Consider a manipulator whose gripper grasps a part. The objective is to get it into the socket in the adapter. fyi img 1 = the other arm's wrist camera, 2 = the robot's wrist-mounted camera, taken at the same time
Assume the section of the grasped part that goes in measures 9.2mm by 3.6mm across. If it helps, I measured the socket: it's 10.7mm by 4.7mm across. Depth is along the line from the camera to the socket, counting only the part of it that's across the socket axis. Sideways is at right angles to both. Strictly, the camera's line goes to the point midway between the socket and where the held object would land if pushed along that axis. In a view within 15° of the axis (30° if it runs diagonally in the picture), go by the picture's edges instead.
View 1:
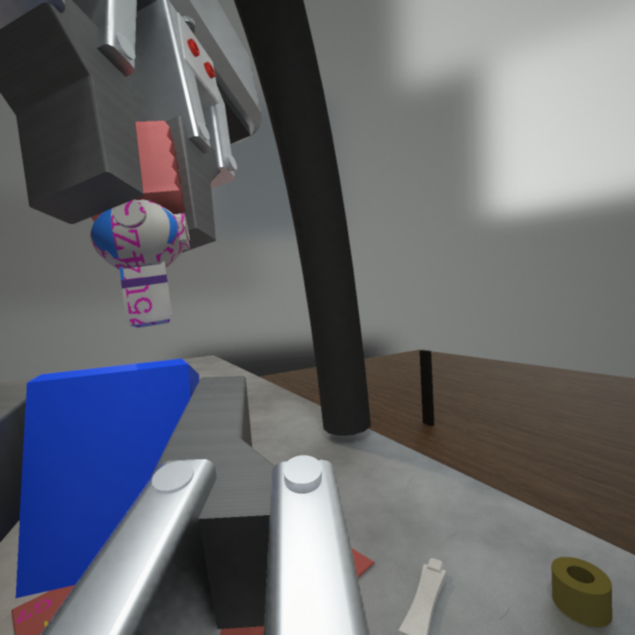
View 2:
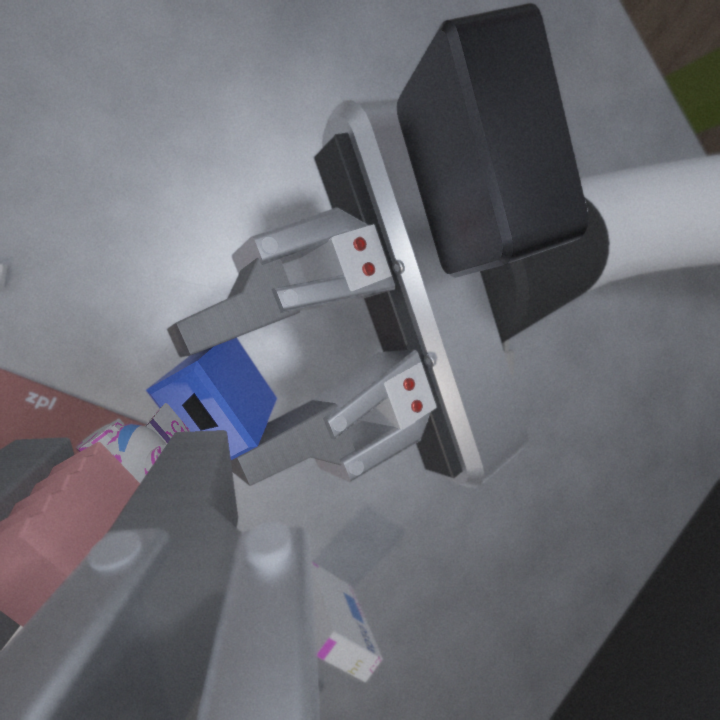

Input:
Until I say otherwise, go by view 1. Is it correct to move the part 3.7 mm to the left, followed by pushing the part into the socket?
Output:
Not yet. Tilt the part's tail end 5° to the right, pivoting on its tip. Then make that move, and push it straight in.
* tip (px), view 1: [152, 323]
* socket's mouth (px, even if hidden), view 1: [133, 368]
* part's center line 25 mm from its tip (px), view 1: [137, 219]
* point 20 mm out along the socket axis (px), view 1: [131, 278]
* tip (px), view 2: [173, 420]
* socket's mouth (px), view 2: [199, 414]
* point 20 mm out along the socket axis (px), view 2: [165, 454]
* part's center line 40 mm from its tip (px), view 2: [78, 561]
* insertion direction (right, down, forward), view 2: [-0.03, -0.29, 0.96]
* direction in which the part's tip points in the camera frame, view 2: [-0.10, -0.35, 0.93]
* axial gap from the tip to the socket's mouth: 9.4 mm
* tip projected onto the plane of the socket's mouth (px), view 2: [188, 403]
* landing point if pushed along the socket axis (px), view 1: [153, 367]

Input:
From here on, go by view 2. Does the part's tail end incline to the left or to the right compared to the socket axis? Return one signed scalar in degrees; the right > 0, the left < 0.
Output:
5

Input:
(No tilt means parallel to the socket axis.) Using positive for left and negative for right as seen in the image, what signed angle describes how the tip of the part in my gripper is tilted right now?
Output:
5°
